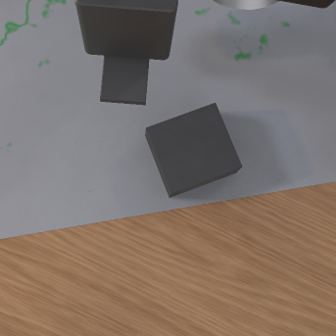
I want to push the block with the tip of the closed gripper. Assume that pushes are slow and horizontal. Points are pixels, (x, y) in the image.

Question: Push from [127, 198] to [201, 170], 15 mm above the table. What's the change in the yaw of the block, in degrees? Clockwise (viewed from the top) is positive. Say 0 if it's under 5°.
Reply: -31
